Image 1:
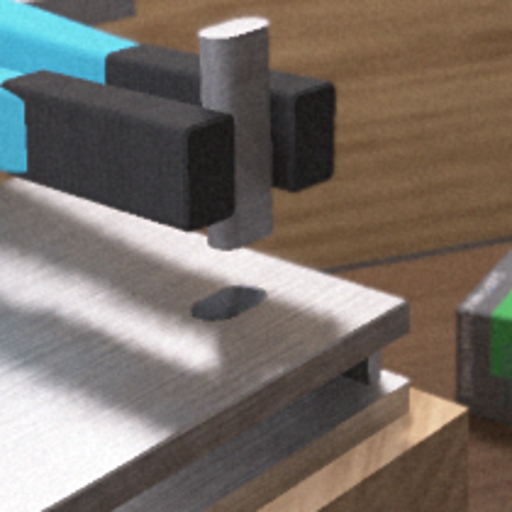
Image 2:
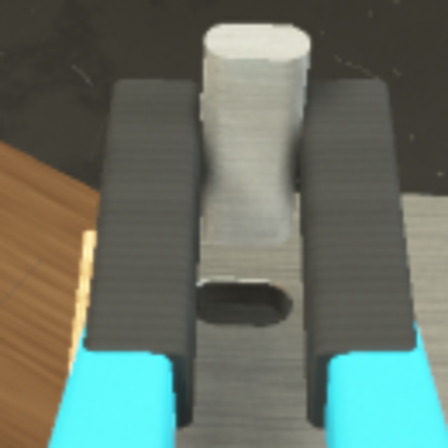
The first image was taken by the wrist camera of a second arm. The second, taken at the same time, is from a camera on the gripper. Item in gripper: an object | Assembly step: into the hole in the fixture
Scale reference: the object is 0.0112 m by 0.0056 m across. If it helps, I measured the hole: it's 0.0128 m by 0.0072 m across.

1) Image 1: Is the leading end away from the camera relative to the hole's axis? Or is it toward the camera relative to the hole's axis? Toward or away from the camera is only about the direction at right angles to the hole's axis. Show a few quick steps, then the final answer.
Image 1: leading end at (240, 237), hole at (228, 302)
Image 2: leading end at (245, 228), hole at (239, 302)
Let g be the gap along the axis, d the offset away from image 1's camera, and s the offset to the right in image 1
s ≈ 2.2 mm
In image 1 it looks 9.2 mm out along the axis: 0.9 g + 0.44 d = 9.2
In image 2 it looks 9.2 mm out along the axis: 0.6 g - 0.58 d + 0.55 s = 9.2
Solving: g = 11.3 mm, d = -2.1 mm
Final answer: toward
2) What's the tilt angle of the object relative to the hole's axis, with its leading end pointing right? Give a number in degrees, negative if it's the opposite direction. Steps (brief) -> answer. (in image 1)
Leading end at (240, 237)
30 mm back along its center line: (234, 32)
If it were straight, that would be at (230, 33)
The difference has a component of 3.7 px right
At about 7.45 px/mm, that's 3.7 / 7.45 = 0.5 mm
Its tail end leans asin(0.5 / 30) = 1° that way, so its leading end points left
Final answer: -1
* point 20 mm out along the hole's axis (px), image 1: (221, 175)
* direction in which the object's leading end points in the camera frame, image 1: [0.08, 0.94, 0.33]
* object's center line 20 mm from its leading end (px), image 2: (252, 113)
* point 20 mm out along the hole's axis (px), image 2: (250, 199)
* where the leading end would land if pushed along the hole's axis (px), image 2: (240, 283)
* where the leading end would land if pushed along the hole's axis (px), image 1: (243, 308)
